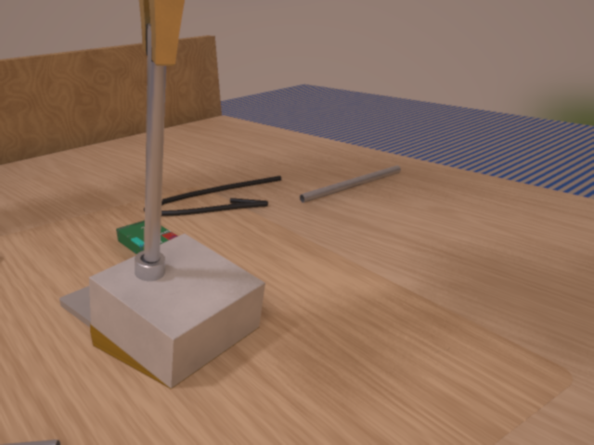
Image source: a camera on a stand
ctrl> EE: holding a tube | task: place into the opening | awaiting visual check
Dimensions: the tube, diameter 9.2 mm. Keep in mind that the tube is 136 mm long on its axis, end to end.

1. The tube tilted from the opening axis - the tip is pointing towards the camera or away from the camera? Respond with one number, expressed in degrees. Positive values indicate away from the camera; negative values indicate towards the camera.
0
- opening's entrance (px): [150, 258]
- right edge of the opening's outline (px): [160, 258]
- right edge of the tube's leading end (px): [159, 257]
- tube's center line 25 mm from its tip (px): [152, 222]
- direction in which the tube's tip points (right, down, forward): [-0.15, 0.85, 0.51]

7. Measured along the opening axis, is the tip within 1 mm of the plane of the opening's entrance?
yes
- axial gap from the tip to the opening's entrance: 0 mm
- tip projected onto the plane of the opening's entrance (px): [151, 257]
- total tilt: 0 deg
